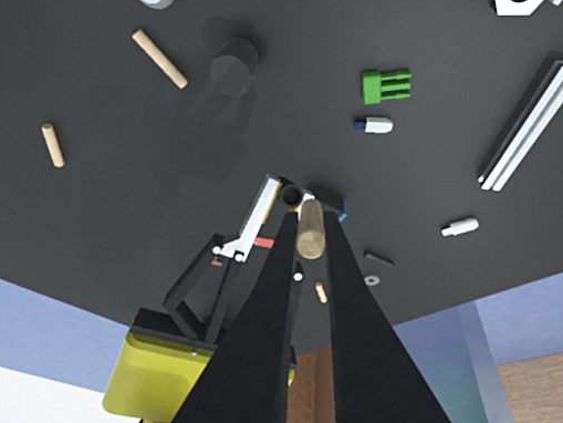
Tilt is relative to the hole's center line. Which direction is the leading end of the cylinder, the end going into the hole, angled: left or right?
right

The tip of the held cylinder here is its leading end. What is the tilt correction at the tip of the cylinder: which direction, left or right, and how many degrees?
Left, 14°

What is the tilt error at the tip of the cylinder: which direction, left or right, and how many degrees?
Right, 14°

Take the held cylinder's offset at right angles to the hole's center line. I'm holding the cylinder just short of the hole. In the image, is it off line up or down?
up

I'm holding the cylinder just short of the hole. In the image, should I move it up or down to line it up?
down
